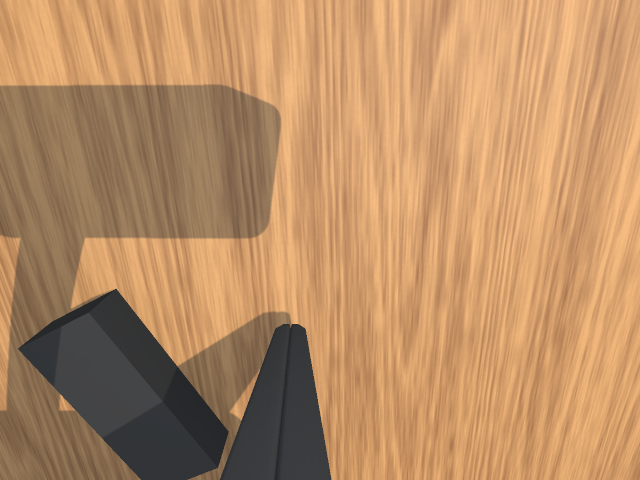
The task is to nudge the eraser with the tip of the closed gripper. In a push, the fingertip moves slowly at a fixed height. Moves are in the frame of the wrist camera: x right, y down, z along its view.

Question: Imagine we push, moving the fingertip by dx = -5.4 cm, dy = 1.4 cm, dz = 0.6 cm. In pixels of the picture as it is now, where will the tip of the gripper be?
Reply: (100, 373)

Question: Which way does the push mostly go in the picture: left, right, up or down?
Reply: left

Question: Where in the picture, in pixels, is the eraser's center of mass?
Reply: (135, 395)

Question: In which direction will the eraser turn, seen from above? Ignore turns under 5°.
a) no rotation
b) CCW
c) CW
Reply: b
